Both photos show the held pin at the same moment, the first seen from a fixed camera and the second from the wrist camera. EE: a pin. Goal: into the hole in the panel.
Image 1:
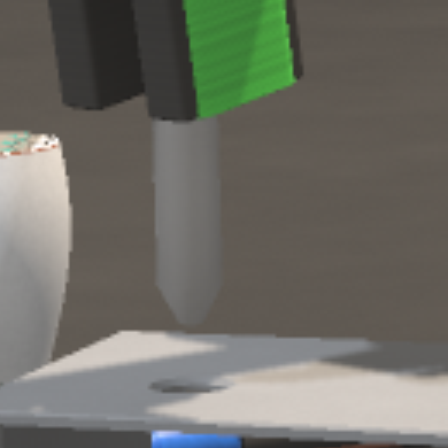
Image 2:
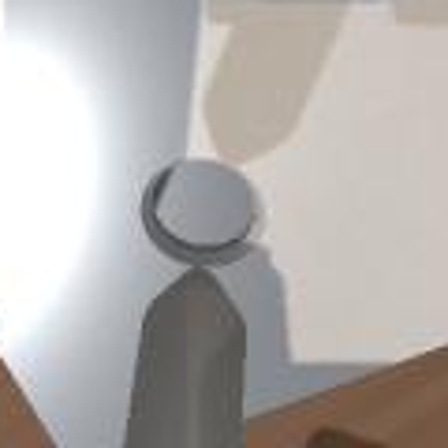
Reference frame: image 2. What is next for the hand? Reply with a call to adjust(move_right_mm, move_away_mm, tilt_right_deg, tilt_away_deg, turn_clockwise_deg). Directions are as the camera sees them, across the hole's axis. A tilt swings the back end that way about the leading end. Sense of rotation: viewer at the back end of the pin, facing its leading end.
adjust(-0.3, 0.0, 0, 0, 0)
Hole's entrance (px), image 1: (192, 385)
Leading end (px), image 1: (191, 322)
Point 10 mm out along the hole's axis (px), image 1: (189, 299)
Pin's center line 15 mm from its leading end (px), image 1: (187, 192)
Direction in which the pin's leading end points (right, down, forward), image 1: [0.04, 0.98, 0.17]
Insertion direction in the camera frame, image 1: [0.04, 0.98, 0.18]
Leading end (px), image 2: (198, 283)
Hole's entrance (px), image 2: (202, 213)
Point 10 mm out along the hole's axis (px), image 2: (192, 311)
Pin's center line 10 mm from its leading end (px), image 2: (187, 397)
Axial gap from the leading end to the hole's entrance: 7.3 mm
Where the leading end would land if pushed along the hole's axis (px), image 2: (205, 213)
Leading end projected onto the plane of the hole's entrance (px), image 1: (193, 385)
